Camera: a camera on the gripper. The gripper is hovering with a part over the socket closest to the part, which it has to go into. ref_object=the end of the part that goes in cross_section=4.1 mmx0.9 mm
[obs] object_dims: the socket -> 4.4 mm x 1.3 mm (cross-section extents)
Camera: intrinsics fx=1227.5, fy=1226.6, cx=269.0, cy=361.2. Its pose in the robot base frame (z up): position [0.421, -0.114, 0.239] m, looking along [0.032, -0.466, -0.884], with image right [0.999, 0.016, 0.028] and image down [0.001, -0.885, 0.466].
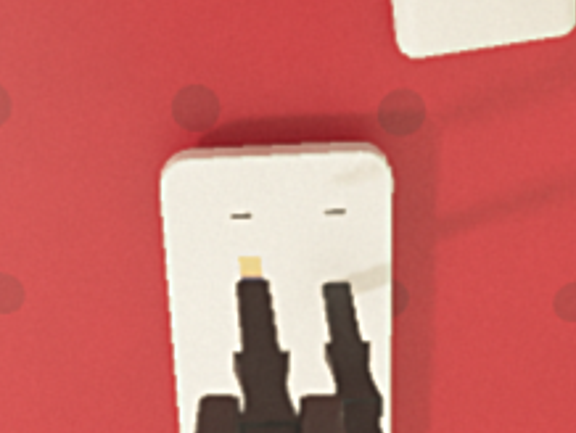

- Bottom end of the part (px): x=249, y=258
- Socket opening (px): x=241, y=216
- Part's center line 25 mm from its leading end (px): x=256, y=318
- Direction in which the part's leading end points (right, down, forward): [-0.06, -0.46, 0.88]
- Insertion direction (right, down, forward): [-0.03, -0.47, 0.88]
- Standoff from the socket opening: 22 mm
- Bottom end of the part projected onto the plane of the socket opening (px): x=247, y=214
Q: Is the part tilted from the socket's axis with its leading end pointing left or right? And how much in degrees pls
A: 2° left
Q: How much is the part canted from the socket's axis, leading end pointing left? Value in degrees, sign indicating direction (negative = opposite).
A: +2
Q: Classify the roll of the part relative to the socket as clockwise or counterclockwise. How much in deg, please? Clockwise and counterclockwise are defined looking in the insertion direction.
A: Hard to tell from this view: somewhere between 30° clockwise and 2° counterclockwise. I'd look again from closer, or from another side.
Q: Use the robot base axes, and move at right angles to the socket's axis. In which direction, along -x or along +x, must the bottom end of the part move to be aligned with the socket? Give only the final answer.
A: -x
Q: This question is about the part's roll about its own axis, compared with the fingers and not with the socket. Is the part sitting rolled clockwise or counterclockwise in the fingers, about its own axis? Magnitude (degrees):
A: Can't tell exactly from this view: somewhere between 13° clockwise and 18° counterclockwise. I'd look again from closer, or from another side.
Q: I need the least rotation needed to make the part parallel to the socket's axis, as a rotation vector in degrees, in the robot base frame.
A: [0, -2, 0]
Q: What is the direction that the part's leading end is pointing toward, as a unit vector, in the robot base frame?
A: [-0.03, 0.00, -1.00]
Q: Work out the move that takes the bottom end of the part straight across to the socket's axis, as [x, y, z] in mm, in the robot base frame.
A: [-1.3, -0.5, 0.0]
